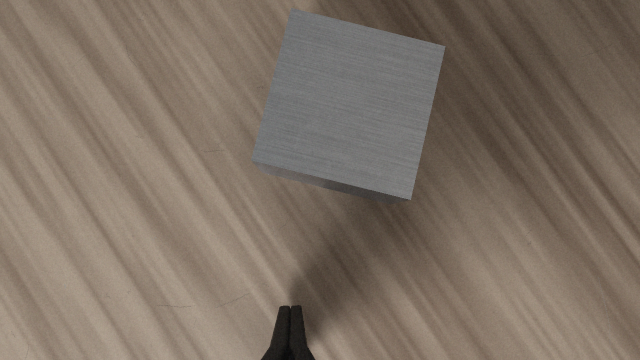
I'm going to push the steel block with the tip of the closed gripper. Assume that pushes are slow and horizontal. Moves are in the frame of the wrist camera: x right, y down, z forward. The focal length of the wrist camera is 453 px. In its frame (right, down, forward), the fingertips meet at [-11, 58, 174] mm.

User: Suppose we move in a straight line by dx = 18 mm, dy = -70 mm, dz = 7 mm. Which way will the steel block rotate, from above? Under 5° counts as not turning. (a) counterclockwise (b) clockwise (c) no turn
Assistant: c

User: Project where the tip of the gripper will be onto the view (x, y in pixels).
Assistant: [337, 150]

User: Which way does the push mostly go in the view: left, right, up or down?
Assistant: up

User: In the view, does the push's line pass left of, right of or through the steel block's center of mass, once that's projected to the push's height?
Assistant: Through it
